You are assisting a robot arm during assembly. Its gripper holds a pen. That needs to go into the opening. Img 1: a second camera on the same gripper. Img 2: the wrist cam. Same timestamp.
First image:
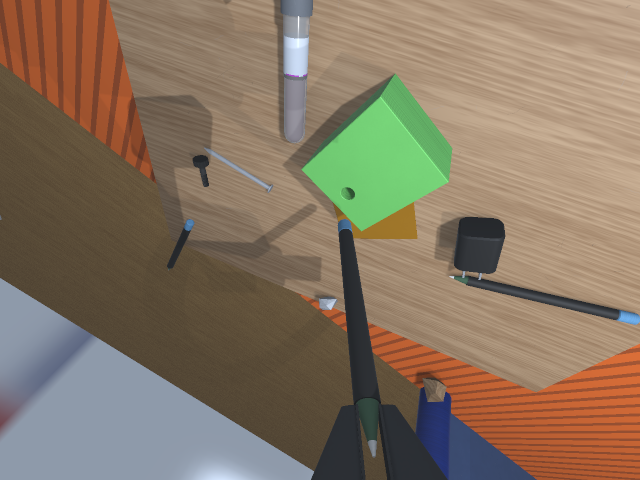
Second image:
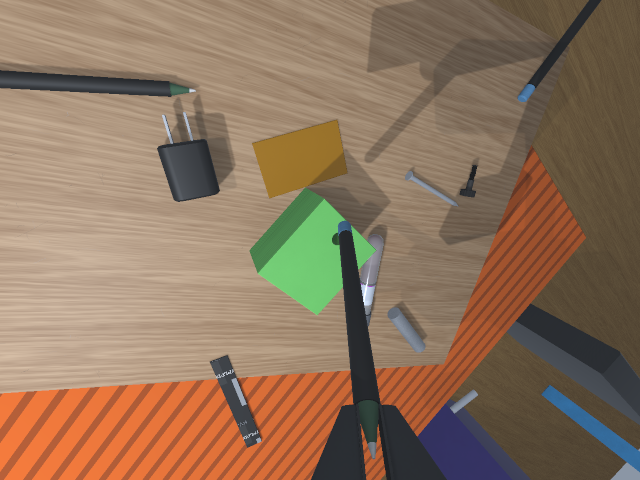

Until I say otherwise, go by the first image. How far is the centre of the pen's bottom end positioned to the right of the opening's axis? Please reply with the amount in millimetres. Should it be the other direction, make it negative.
7

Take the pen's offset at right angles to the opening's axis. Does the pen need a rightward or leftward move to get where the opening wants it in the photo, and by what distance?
Leftward, 7 mm

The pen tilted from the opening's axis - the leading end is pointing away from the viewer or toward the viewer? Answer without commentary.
Away

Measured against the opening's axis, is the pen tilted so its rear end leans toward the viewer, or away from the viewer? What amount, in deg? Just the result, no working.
17.6 degrees toward

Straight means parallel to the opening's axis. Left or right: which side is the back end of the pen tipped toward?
Right

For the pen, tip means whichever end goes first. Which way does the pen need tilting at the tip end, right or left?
Right

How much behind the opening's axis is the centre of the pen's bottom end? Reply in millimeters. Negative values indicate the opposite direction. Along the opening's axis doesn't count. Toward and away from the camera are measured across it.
13

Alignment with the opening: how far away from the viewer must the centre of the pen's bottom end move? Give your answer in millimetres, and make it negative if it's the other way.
-13
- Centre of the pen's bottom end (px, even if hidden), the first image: [344, 224]
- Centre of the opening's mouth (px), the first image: [347, 193]
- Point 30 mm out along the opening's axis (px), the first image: [334, 219]
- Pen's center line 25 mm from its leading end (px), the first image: [346, 243]
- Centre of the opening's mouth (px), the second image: [338, 238]
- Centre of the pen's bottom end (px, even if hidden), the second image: [344, 225]
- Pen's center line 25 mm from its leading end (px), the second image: [346, 244]
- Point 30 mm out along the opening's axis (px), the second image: [355, 253]
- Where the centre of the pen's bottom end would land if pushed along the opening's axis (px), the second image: [336, 220]
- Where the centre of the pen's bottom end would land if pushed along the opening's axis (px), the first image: [350, 211]

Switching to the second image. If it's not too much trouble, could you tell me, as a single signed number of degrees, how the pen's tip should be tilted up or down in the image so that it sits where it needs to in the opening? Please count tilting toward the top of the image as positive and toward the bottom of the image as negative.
-10.8°

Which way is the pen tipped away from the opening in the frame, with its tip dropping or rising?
rising

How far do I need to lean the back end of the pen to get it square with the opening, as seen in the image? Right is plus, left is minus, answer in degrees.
19.6°

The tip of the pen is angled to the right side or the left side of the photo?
It is angled to the right side.
